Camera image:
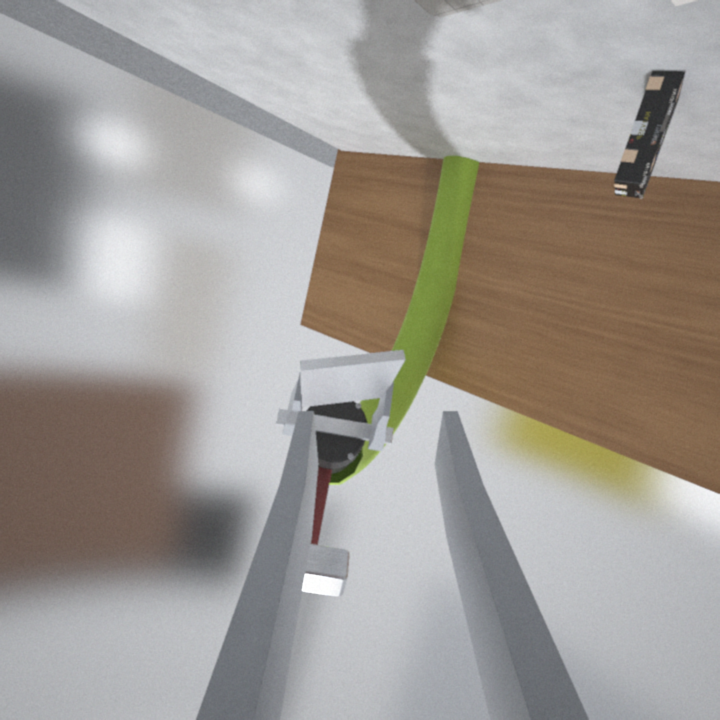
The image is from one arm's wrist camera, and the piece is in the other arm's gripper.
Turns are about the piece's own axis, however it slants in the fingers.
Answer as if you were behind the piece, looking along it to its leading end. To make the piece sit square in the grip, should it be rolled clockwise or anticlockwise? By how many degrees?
Anticlockwise, 17°
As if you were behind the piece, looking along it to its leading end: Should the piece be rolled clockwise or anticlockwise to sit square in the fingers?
Anticlockwise
